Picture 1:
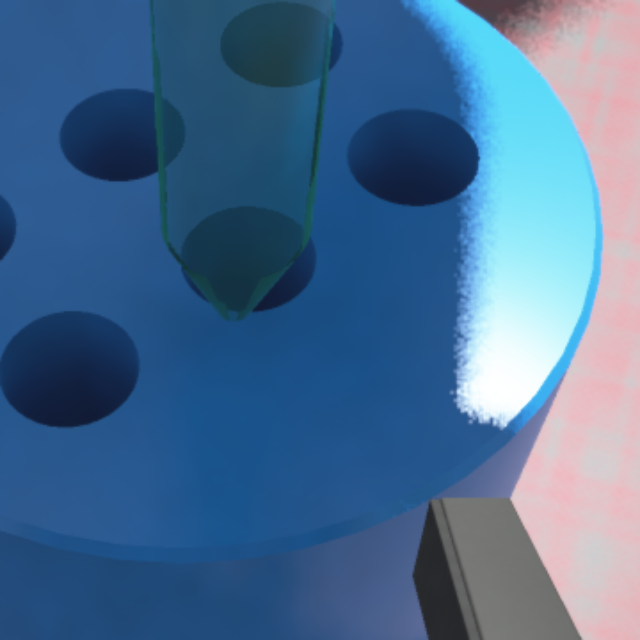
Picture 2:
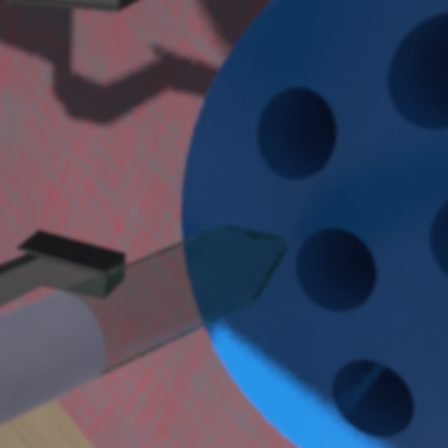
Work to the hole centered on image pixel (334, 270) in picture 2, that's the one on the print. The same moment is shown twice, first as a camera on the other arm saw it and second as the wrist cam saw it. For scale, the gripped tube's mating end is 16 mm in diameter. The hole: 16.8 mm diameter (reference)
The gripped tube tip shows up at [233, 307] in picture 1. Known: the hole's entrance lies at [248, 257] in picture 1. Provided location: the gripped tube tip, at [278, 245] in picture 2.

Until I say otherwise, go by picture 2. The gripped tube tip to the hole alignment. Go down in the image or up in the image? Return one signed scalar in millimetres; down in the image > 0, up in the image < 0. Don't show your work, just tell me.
9
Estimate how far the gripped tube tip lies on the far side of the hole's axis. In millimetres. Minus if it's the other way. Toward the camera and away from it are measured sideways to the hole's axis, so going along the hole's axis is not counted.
6
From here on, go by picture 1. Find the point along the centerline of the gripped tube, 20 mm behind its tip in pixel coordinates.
[237, 184]
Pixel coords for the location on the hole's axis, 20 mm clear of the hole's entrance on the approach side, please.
[253, 135]
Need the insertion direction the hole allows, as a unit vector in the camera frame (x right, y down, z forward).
[0.06, 0.46, 0.89]
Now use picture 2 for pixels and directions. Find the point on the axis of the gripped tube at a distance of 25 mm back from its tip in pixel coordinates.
[191, 284]
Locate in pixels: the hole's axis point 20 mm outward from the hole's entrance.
[266, 304]
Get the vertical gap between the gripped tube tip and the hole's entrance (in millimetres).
4
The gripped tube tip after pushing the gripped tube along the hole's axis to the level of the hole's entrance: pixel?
[290, 239]
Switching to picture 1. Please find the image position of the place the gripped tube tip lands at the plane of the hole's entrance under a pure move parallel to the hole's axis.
[233, 327]
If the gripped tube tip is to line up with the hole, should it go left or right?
right
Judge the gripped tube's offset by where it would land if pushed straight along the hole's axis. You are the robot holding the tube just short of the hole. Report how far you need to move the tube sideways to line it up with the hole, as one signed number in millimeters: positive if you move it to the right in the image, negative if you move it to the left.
+1 mm
